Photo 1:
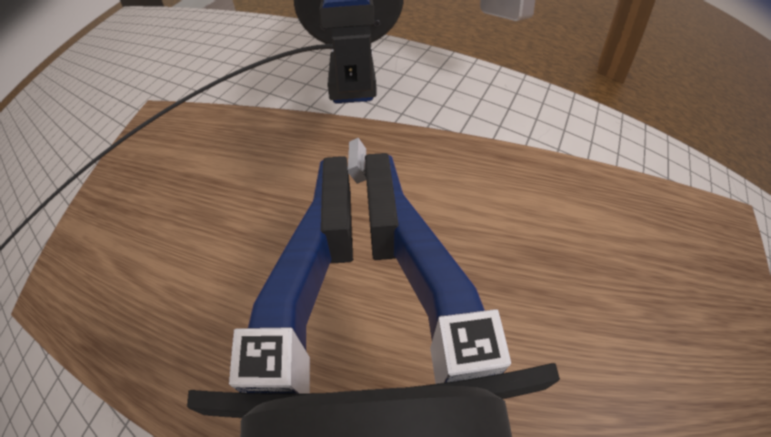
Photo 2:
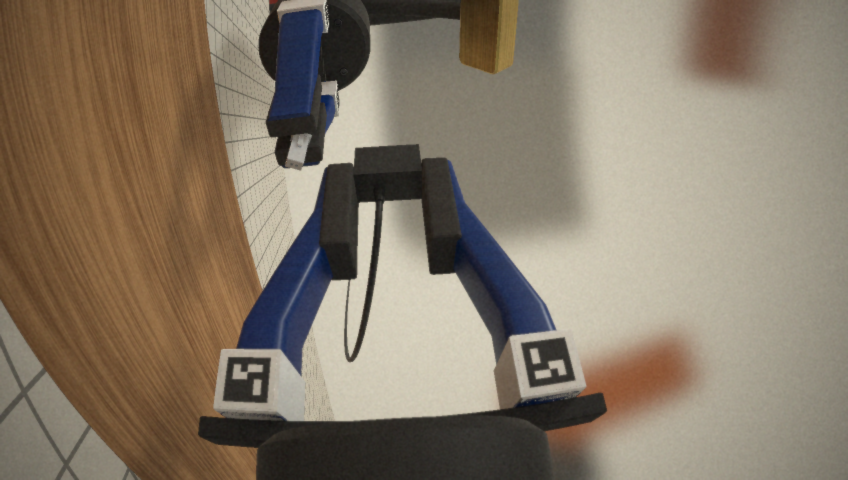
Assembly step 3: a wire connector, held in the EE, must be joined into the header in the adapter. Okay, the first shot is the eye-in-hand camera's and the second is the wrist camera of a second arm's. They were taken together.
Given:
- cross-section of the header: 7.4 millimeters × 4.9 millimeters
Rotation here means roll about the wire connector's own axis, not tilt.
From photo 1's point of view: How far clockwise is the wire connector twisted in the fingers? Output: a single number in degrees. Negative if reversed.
-26
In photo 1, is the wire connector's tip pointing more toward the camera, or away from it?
away
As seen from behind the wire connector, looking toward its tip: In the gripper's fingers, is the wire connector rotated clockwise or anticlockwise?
anticlockwise
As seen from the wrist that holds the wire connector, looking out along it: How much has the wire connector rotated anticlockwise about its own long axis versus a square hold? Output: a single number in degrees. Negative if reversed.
26
